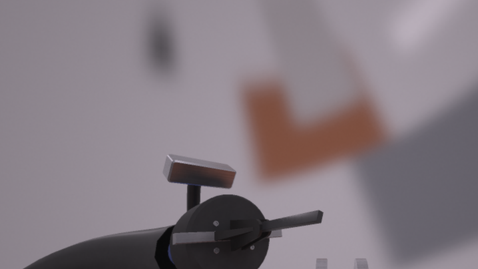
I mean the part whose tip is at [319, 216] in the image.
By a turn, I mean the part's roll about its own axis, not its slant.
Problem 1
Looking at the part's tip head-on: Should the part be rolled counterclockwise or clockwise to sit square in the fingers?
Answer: Counterclockwise
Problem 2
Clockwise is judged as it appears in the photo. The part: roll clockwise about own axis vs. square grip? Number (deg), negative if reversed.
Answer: 22.0
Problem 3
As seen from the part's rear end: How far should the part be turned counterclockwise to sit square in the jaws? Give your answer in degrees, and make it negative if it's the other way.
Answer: -22.0
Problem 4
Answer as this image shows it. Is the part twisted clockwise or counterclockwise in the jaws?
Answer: Clockwise
